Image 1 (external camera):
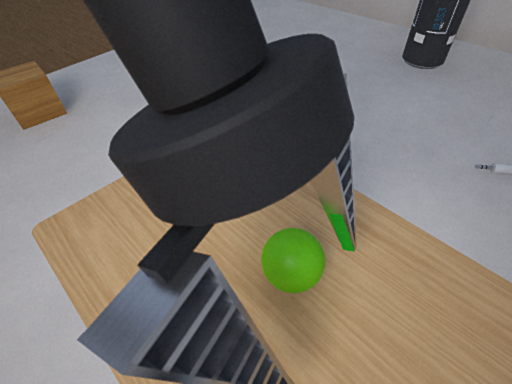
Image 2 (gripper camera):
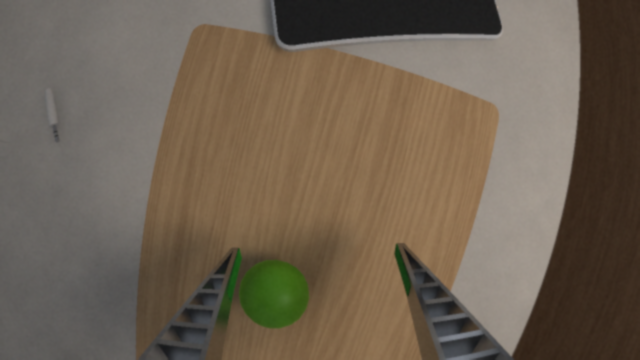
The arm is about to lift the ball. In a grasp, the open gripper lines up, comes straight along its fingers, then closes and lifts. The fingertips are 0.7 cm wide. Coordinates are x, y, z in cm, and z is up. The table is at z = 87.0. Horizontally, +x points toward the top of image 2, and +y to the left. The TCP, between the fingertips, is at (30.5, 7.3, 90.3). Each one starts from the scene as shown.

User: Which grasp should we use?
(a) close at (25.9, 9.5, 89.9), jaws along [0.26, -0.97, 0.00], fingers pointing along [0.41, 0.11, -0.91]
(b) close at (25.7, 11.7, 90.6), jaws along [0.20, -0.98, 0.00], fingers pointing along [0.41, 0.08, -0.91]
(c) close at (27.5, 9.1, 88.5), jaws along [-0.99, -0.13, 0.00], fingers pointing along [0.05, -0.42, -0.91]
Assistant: (c)

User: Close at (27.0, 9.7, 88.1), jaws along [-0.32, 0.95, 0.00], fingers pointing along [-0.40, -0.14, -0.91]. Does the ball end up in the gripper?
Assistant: Yes

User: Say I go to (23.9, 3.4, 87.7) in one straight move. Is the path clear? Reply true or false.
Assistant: false

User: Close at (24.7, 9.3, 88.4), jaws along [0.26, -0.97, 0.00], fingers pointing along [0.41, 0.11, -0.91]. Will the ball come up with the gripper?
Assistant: No.

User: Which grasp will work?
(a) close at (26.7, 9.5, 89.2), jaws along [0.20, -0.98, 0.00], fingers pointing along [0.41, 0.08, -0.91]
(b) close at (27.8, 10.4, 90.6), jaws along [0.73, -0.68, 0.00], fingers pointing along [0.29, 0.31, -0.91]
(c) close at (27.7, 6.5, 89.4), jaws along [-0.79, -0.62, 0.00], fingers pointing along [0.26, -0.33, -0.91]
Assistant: (a)

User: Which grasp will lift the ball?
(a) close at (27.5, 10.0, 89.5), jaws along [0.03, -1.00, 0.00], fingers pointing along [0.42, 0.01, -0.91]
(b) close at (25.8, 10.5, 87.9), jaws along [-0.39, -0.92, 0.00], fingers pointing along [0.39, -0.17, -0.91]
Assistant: (a)

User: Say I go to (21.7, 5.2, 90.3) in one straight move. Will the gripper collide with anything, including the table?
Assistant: Yes.

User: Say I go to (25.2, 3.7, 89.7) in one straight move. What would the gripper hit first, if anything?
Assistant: The ball
